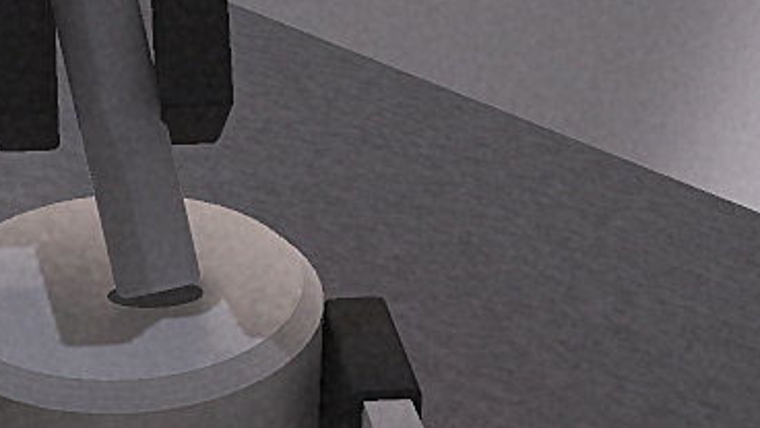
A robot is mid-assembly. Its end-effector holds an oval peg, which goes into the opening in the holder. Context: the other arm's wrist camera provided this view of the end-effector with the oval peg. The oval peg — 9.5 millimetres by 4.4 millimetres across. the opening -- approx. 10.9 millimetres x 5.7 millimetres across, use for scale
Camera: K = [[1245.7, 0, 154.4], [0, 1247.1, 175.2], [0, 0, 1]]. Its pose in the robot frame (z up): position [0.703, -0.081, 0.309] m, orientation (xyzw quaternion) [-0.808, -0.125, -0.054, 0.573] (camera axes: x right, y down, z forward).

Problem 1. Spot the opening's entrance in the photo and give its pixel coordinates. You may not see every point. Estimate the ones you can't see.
(155, 294)
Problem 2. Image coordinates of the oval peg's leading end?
(160, 290)
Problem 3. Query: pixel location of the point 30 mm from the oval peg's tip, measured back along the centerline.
(99, 24)
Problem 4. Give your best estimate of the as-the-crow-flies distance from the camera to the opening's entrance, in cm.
14.1 cm
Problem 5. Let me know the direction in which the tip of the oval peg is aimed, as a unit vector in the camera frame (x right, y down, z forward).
[0.22, 0.98, 0.01]
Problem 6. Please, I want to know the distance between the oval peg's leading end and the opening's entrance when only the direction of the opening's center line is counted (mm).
2.0 mm
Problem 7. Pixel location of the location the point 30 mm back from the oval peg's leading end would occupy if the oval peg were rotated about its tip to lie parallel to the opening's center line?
(153, 31)
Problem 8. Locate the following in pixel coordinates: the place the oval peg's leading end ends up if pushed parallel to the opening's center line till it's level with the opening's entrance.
(160, 305)
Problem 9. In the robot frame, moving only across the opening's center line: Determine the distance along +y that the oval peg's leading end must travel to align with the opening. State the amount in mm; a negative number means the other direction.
2.3
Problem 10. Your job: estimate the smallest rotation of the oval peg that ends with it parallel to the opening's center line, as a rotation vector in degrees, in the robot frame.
[22, 15, 7]
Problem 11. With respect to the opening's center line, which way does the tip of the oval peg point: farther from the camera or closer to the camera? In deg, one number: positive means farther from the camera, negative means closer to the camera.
-25.0
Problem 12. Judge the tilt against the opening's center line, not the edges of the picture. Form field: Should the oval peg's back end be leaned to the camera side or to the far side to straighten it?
The back end should be leaned 25.0° to the camera side.
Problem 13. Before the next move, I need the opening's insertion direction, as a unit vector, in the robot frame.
[0.24, 0.13, -0.96]
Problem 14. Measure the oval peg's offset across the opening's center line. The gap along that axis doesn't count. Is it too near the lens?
Yes
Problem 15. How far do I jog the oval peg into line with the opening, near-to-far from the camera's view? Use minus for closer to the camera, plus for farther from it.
+2.4 mm
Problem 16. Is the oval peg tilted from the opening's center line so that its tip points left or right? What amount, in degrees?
Right, 11.2 degrees
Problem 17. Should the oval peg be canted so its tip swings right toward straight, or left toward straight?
Left
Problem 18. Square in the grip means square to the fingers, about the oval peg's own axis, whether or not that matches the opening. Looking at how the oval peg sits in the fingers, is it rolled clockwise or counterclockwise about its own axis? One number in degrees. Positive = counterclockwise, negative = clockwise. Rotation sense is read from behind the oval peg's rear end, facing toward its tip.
-2.3
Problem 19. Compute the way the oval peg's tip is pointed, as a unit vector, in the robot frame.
[0.47, -0.26, -0.84]
